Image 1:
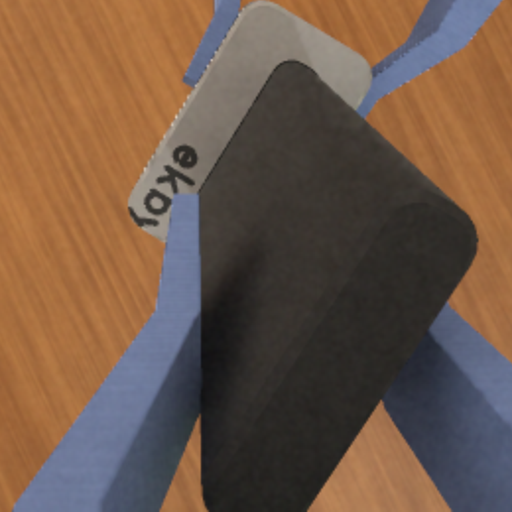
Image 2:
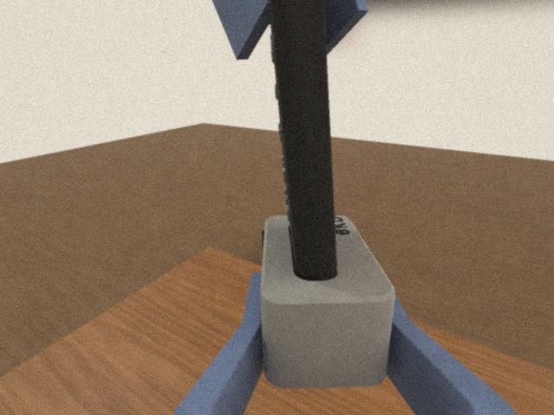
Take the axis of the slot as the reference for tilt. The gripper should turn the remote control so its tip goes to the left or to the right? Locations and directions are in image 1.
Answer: So the tip goes to the right.

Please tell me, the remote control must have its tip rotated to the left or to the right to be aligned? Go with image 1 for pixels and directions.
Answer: To the right.

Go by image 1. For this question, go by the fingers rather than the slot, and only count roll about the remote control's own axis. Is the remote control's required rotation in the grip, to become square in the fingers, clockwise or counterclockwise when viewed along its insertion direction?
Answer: Counterclockwise

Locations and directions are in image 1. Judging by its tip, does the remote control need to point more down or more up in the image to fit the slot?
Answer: down

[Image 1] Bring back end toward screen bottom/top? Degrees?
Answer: Toward screen top, 3°
